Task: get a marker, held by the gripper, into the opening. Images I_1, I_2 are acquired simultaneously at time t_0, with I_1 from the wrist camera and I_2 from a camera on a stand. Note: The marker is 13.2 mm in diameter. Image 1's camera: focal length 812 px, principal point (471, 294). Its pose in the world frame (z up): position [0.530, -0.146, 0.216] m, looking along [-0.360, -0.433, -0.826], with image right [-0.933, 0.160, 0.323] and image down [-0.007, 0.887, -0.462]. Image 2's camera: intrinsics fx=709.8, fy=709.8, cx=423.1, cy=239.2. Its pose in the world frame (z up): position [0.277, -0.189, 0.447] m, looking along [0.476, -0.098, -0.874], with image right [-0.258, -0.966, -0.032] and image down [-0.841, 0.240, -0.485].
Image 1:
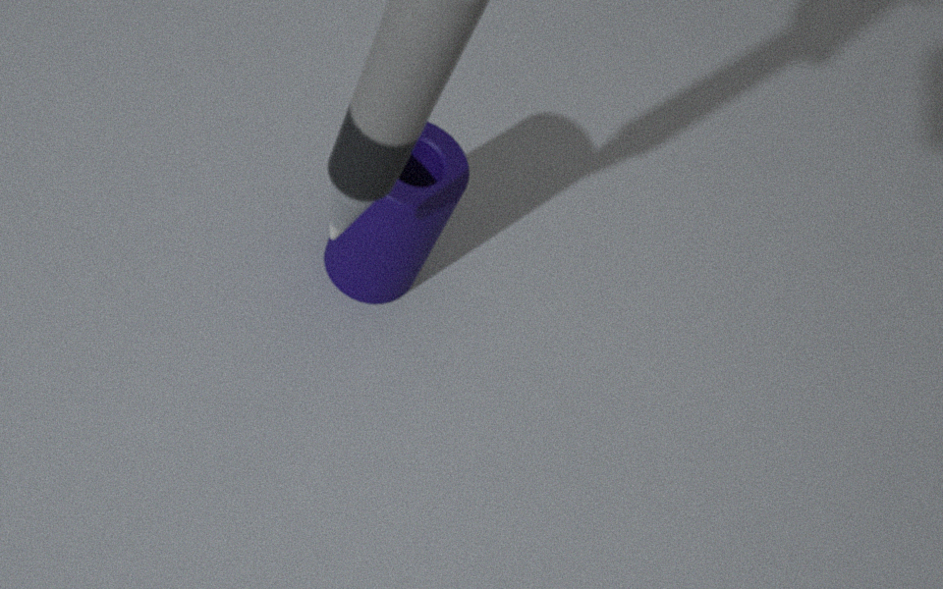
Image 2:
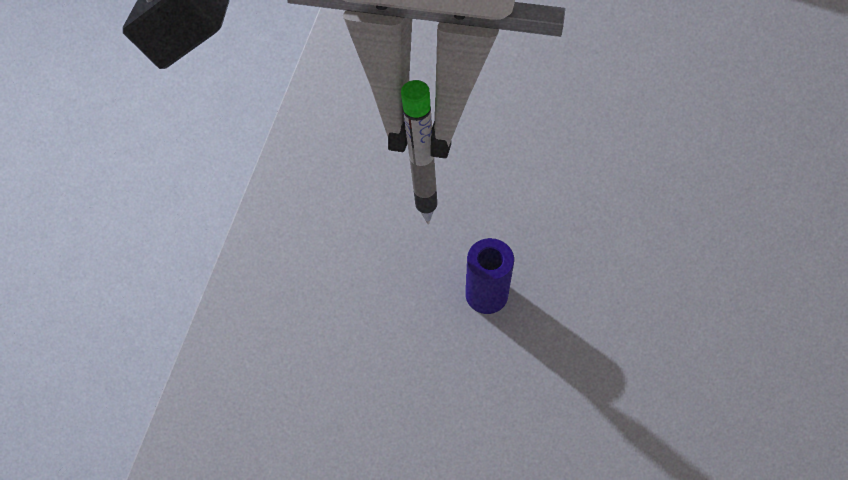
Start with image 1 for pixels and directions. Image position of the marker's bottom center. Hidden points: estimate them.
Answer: (333, 236)
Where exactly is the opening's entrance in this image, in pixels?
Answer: (416, 160)
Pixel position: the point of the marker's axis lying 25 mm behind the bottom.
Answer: (361, 171)
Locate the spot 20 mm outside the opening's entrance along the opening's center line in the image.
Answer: (438, 110)
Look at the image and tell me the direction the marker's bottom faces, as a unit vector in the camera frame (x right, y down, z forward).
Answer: [-0.36, 0.43, 0.83]
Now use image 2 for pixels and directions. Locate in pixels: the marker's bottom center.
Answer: (428, 223)
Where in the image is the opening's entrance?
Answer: (490, 258)
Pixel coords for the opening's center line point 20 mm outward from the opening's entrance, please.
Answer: (492, 243)
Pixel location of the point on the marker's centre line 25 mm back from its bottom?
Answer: (426, 203)
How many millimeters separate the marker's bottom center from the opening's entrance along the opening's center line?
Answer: 14.1 mm
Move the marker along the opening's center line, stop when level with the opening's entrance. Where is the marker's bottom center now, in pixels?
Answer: (428, 234)
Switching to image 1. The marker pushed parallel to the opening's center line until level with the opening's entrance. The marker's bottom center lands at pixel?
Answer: (321, 268)
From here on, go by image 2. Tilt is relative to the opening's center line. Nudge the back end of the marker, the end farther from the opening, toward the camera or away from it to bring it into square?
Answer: Away from it
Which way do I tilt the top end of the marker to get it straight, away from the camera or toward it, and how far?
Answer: Away from the camera, 2 degrees
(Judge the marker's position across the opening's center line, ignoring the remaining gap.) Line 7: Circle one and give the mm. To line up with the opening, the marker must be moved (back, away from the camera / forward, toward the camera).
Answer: Forward, toward the camera, 15.9 mm
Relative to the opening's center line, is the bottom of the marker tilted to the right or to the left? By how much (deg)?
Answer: 1° right
